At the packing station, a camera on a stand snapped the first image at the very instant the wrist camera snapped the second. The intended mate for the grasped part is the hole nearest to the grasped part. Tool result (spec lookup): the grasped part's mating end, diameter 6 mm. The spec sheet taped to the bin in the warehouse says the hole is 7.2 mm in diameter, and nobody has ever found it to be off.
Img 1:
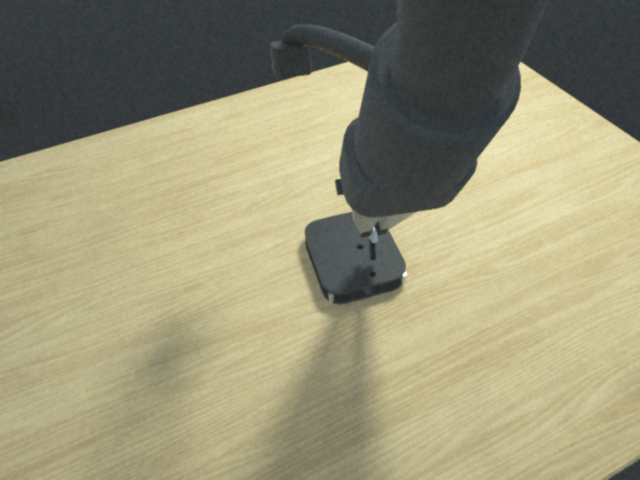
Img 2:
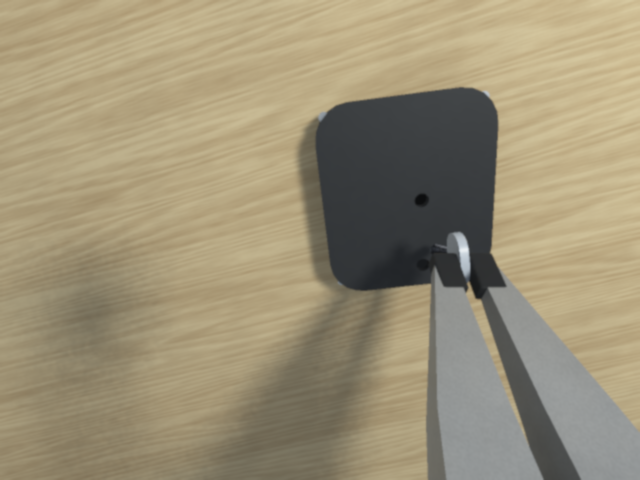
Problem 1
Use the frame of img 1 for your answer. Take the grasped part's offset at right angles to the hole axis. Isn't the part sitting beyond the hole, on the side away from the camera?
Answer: Yes

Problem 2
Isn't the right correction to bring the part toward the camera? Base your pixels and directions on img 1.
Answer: Yes

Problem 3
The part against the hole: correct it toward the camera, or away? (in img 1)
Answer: toward the camera

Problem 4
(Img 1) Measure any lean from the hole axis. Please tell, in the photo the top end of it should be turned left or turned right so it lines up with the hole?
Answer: right

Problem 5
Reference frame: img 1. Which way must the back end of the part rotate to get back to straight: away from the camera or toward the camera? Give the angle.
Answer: Toward the camera, 15°

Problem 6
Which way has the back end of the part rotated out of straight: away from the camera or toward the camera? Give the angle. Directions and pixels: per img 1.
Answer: Away from the camera, 15°
